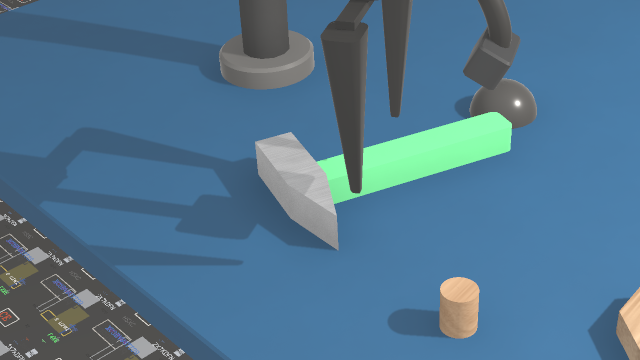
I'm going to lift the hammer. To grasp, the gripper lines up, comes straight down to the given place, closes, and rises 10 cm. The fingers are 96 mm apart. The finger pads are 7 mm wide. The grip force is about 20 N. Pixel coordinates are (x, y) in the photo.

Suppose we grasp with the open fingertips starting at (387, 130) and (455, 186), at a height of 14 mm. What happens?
It swings in the fingers, since they grip too far from its center of mass.
